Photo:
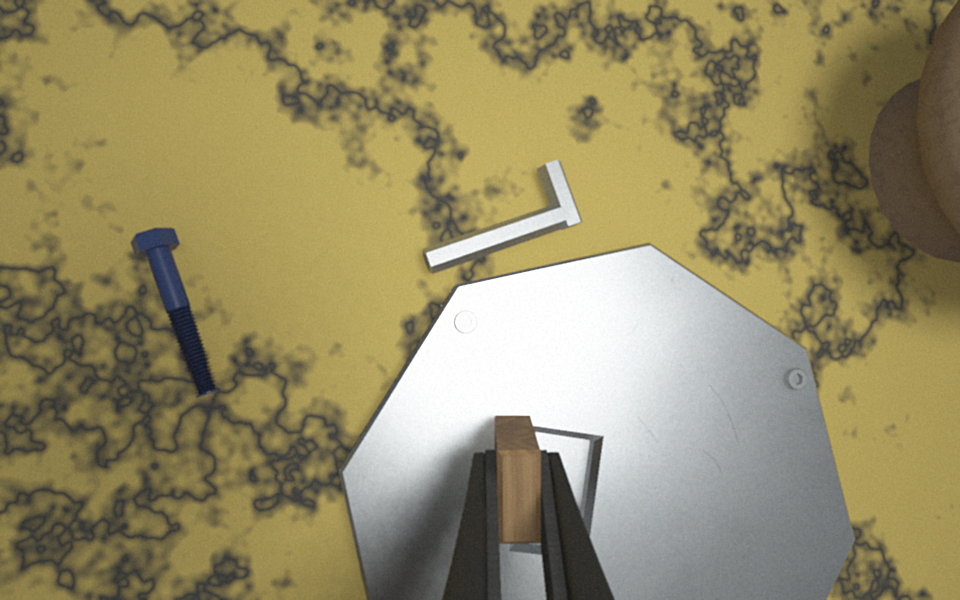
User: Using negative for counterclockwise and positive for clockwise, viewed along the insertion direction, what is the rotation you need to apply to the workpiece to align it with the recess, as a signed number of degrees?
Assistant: +11°
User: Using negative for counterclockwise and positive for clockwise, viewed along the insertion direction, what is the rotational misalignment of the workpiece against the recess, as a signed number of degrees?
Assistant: -11°
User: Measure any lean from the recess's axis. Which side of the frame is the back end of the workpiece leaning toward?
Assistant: Left
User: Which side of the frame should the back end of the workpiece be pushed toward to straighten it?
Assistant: Right
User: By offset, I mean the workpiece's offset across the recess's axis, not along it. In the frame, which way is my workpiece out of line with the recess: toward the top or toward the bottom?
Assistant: top
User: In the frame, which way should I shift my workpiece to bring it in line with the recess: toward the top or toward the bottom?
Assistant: bottom
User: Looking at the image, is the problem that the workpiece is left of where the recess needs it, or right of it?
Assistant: It's left of it.
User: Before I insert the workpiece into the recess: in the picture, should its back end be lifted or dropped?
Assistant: Lifted
